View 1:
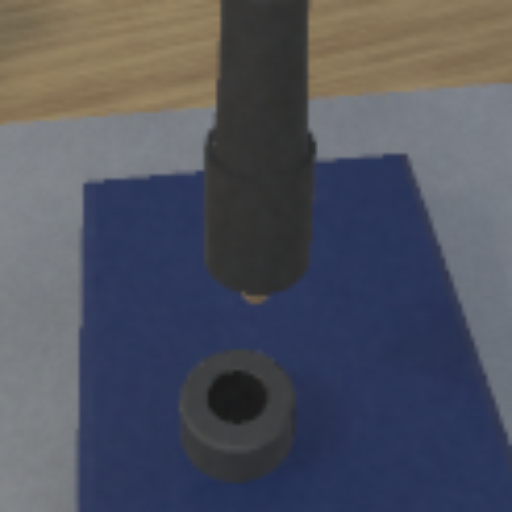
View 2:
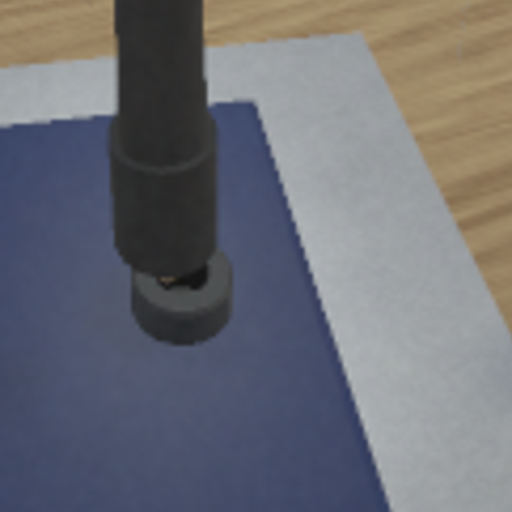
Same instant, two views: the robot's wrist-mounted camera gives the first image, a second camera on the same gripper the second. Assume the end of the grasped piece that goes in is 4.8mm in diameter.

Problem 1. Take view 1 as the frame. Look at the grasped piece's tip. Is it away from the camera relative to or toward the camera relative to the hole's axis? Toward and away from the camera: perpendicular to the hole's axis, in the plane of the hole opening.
away
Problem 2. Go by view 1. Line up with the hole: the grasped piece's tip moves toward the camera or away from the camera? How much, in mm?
toward, 5.8 mm
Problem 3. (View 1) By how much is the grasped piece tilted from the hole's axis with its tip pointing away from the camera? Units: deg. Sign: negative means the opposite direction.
-1
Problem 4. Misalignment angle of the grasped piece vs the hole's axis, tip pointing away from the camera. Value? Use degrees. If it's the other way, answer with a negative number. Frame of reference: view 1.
-1
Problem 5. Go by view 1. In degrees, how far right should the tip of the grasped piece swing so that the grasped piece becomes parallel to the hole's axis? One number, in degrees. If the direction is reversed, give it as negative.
1
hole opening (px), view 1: [237, 395]
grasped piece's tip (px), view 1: [255, 296]
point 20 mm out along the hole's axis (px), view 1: [237, 226]
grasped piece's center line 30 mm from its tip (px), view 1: [264, 27]
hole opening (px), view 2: [181, 271]
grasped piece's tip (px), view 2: [167, 274]
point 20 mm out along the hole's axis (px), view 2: [181, 116]
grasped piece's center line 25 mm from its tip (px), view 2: [160, 67]
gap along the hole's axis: 5.9 mm
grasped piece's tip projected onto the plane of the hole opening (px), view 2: [167, 318]
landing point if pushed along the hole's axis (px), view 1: [255, 342]
